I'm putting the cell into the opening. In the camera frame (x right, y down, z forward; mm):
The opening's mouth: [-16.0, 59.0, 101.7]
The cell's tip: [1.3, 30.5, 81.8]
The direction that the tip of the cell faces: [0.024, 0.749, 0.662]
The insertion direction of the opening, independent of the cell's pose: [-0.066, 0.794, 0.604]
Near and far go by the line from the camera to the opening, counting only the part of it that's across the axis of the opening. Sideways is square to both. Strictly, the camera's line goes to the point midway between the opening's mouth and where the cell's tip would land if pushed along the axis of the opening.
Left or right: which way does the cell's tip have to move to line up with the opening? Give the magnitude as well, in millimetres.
Left, 14.9 mm
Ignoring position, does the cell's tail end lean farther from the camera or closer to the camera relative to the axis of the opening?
Closer
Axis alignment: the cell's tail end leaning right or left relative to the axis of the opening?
Left
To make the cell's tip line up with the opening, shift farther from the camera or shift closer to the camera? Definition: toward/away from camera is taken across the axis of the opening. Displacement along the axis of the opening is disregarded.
Closer
